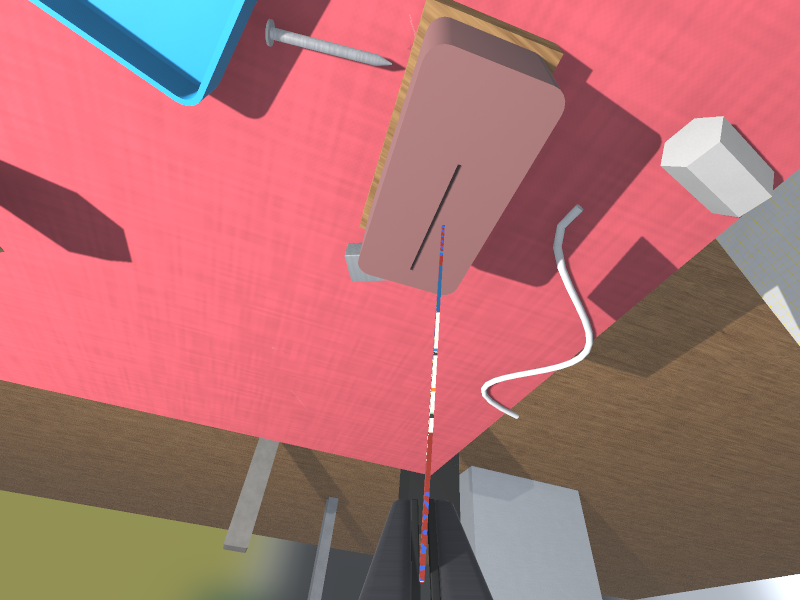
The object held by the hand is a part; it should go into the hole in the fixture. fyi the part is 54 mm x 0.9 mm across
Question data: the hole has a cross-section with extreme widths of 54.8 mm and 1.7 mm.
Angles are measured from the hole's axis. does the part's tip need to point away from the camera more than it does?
yes
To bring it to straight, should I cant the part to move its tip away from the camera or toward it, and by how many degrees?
Tip away from the camera, 11°
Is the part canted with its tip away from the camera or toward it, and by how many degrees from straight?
Tip toward the camera, 11°
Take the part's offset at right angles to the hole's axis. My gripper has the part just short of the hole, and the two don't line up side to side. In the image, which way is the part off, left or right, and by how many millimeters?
Right, 2.8 mm
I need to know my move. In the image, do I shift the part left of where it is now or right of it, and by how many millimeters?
Left of it, 2.8 mm
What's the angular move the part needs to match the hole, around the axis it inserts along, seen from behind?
19 degrees clockwise
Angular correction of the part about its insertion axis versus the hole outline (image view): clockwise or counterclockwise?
clockwise
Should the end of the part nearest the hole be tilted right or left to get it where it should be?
left
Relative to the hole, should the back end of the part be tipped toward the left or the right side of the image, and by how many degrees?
Toward the right side, 2 degrees
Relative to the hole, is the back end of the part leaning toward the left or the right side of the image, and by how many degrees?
Toward the left side, 2 degrees
